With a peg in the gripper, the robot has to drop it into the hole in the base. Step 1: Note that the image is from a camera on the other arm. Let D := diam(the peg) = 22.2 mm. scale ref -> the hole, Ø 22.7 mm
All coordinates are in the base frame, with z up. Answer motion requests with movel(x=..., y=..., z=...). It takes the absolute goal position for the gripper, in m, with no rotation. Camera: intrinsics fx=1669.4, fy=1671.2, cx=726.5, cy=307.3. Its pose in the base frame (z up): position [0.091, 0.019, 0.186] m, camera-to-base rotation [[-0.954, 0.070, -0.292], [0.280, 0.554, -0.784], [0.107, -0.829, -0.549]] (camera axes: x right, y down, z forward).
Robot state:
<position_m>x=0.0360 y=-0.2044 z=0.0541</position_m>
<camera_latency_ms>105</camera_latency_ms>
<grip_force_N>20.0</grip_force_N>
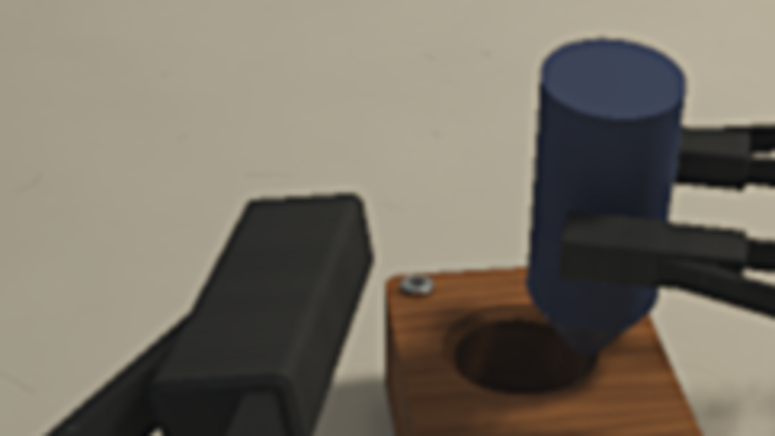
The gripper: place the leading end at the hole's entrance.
movel(x=0.0470, y=-0.2061, z=0.0537)
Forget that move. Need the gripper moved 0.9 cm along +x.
movel(x=0.0450, y=-0.2044, z=0.0541)
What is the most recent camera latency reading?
105 ms
